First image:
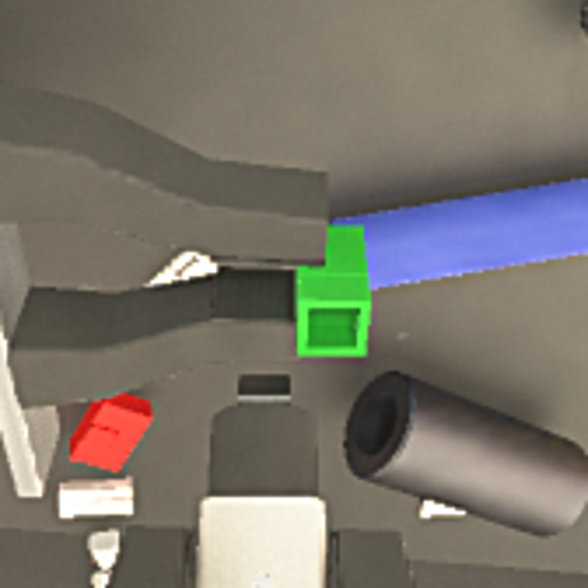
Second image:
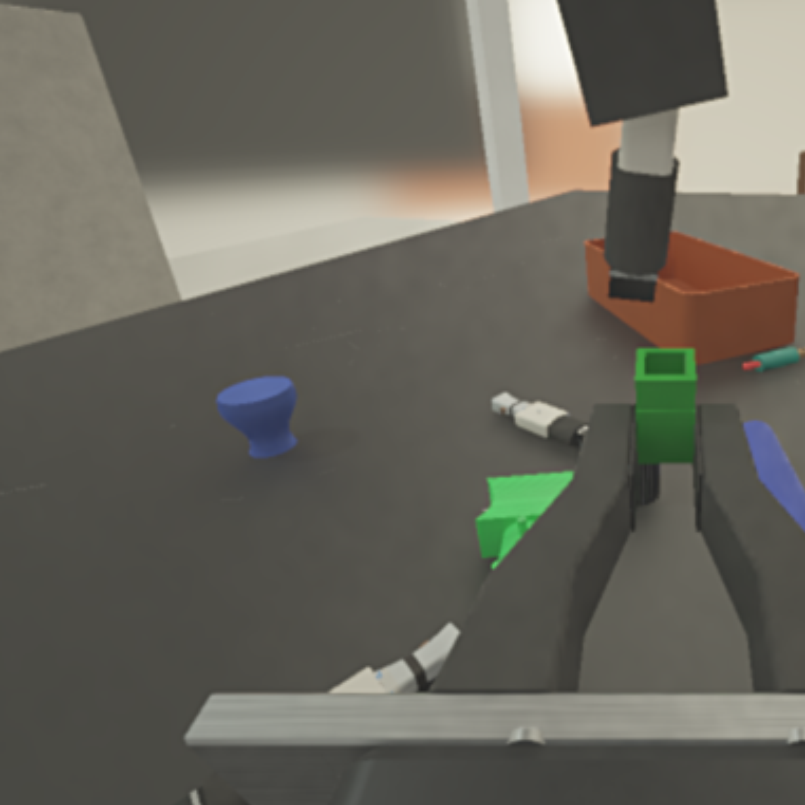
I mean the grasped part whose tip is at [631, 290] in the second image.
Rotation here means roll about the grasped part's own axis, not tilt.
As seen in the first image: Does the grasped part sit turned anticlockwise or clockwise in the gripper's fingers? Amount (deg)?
1.0° anticlockwise

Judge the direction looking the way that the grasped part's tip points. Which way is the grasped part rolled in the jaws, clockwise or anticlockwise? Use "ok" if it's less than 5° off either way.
ok

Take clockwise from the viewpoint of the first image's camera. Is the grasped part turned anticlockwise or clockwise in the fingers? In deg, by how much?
1.0° anticlockwise

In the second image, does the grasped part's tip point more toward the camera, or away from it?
away
